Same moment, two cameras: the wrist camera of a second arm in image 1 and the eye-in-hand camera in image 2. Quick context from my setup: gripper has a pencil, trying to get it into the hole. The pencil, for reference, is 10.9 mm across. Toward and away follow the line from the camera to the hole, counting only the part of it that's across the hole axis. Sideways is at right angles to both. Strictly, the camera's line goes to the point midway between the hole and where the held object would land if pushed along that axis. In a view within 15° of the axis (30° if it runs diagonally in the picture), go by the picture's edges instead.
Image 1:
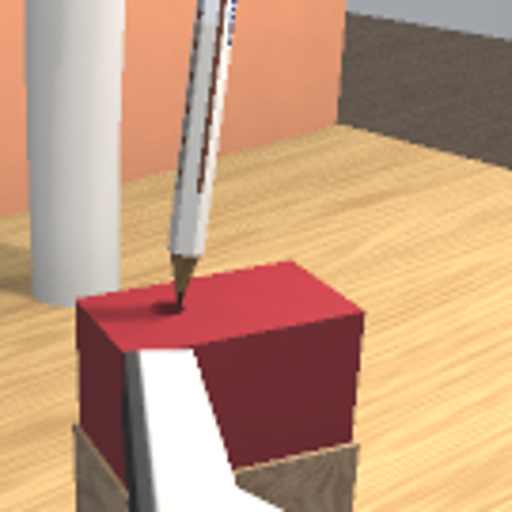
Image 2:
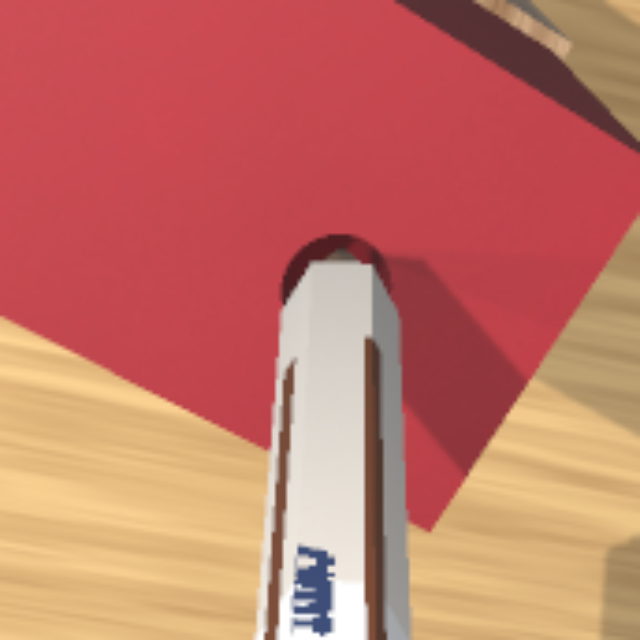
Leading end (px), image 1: (178, 304)
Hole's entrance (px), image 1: (166, 308)
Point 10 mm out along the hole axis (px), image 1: (166, 277)
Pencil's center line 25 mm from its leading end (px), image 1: (189, 222)
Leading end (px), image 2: (341, 253)
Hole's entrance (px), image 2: (336, 289)
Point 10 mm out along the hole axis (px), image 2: (354, 325)
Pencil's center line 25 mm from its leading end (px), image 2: (339, 347)
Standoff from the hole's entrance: 2 mm
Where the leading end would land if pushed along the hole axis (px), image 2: (337, 245)
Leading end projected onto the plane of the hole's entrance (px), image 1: (178, 311)
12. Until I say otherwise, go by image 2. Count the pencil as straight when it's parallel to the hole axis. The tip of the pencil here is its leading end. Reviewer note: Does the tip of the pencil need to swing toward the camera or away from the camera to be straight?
The tip needs to swing 5° toward the camera.
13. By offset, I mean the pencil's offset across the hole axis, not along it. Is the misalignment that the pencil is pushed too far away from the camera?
No
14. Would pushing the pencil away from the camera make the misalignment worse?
No
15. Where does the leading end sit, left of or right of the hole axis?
Right
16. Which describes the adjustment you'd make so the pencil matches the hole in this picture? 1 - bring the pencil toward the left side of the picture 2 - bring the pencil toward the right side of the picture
1
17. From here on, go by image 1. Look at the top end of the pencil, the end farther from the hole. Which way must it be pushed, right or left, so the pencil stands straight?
Left
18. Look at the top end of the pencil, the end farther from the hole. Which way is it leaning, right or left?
Right
